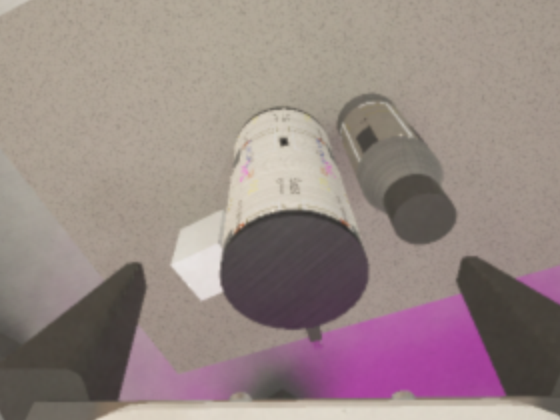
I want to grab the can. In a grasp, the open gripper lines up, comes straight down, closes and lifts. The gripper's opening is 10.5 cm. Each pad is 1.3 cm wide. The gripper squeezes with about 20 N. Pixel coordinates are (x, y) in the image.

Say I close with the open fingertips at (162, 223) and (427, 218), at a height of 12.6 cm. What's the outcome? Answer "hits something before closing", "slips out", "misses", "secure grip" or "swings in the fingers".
misses
